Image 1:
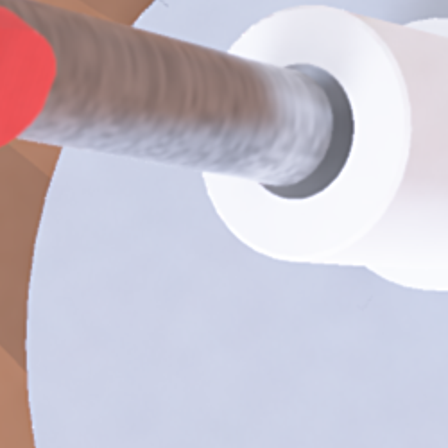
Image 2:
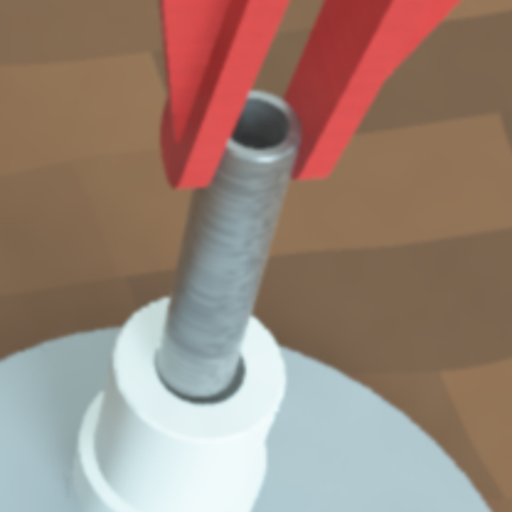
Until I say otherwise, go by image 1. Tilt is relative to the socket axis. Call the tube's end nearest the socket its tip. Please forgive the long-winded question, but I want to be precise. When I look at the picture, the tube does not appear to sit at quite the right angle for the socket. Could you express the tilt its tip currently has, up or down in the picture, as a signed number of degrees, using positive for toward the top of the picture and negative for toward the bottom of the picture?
-2°
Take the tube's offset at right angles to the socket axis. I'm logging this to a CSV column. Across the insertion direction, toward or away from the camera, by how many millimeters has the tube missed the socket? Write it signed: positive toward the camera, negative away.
-0.8
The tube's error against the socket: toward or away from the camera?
Away
